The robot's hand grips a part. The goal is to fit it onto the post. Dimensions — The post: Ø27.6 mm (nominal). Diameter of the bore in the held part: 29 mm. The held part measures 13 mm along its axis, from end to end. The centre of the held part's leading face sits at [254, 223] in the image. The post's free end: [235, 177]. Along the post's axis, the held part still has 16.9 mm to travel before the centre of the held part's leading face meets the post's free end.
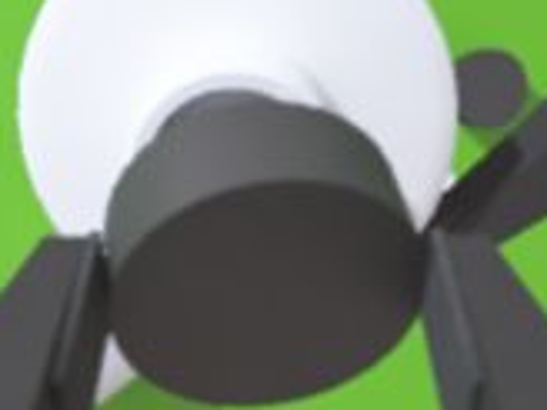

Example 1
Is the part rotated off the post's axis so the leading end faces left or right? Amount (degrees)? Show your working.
Leading end at [254, 223]
10 mm back along its center line: [268, 288]
If it were straight, that would be at [252, 260]
The difference has a component of 17.4 px right
At about 10.0 px/mm, that's 17.4 / 10.0 = 1.7 mm
Its rear end leans asin(1.7 / 10) = 10° that way, so its leading end points left
=> 10° left

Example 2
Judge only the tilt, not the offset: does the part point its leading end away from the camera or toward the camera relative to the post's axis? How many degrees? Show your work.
Leading end at [254, 223]
10 mm back along its center line: [268, 288]
If it were straight, that would be at [252, 260]
The difference has a component of 29.5 px away from the camera
At about 9.09 px/mm, that's 29.5 / 9.09 = 3.2 mm
Its rear end leans asin(3.2 / 10) = 19° that way, so its leading end points toward the camera
=> 19° toward
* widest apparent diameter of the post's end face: 211 px
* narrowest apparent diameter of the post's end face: 200 px
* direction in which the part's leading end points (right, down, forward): [-0.17, -0.70, 0.69]
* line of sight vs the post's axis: 19°
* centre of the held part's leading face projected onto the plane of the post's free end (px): [255, 174]
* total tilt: 22°
